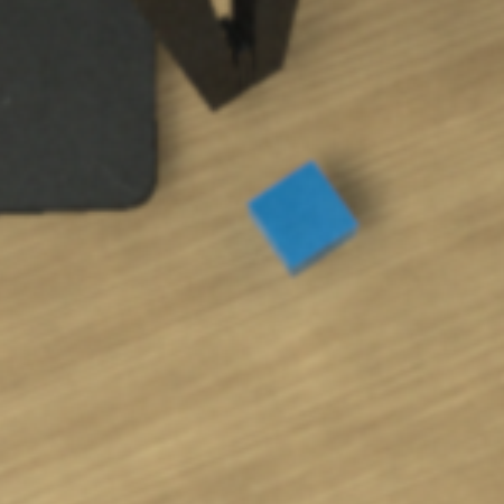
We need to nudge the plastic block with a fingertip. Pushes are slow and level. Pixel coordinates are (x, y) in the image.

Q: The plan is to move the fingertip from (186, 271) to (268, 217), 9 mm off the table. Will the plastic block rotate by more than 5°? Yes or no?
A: Yes
